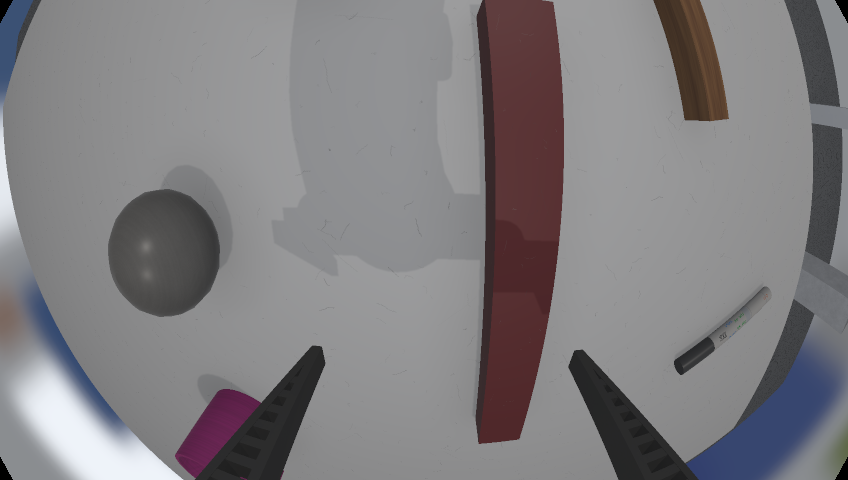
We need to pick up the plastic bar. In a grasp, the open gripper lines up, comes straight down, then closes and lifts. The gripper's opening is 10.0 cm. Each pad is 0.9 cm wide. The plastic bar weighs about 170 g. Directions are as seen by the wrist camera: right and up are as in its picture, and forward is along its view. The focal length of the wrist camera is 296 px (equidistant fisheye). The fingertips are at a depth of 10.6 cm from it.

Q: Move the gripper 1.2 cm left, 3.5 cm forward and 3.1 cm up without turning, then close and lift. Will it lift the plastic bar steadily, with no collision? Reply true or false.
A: false

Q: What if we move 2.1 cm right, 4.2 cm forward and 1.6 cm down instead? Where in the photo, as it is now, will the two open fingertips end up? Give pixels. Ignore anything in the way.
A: (389, 356) and (567, 354)

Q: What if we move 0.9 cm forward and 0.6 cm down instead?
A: (331, 360) and (560, 364)

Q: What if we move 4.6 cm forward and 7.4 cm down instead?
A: (359, 434) and (520, 436)
